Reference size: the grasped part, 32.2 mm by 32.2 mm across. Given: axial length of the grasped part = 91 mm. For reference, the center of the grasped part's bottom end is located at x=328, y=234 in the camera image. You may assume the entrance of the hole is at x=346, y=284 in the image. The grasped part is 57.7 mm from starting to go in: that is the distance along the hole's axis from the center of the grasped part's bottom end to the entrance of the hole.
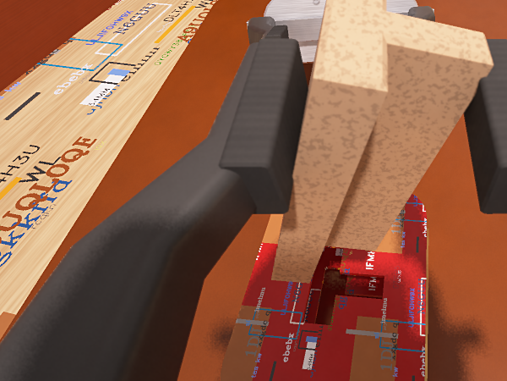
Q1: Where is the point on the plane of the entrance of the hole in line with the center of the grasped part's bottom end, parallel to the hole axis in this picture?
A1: x=344, y=296

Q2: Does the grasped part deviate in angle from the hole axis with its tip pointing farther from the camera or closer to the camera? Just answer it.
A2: Farther

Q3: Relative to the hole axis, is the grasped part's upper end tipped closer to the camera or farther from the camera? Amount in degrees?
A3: 8° closer

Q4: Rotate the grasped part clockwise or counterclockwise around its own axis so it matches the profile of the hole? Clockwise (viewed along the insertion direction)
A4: Clockwise

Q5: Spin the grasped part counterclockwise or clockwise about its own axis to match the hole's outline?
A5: Clockwise

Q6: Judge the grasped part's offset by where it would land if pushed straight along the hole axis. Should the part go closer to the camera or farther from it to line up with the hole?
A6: Farther

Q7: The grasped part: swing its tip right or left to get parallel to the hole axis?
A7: Right

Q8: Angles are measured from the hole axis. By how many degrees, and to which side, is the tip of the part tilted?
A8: 15° to the left
